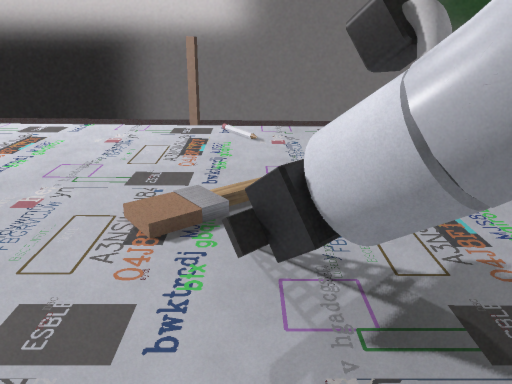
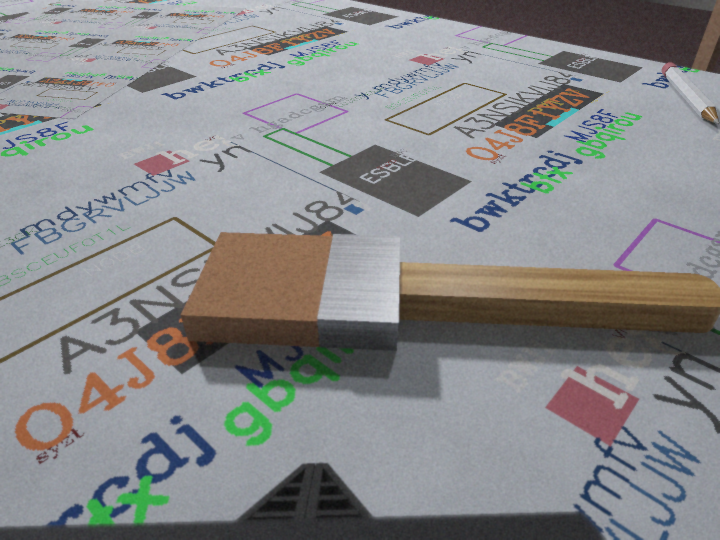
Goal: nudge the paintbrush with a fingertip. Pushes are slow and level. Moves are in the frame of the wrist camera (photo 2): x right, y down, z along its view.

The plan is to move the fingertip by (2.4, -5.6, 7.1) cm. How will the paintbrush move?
It slides, and turns clockwise by about 15° (seen from above).
